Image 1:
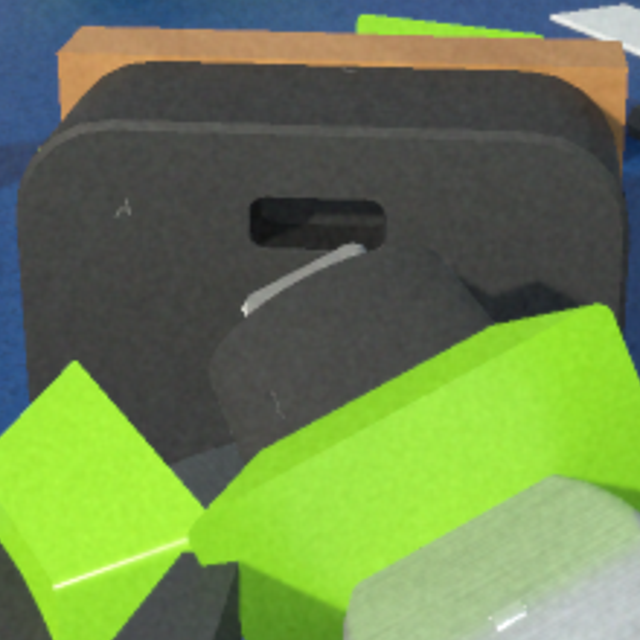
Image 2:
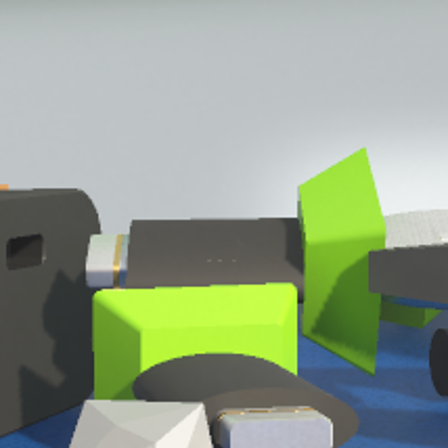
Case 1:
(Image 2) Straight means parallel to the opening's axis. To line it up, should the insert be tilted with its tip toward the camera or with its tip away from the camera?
Tilt it 21° with its tip away from the camera.
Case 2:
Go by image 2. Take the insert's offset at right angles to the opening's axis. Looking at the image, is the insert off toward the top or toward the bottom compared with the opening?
It's off toward the bottom of the image.
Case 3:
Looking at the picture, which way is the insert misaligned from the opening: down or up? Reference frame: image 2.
Down
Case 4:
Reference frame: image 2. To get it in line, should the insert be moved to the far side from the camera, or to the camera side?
To the camera side, 0.7 mm.
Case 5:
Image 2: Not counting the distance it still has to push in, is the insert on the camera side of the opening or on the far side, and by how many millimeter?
On the far side, 0.7 mm.
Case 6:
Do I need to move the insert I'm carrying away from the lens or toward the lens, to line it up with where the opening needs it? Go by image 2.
I need to move it toward the lens.
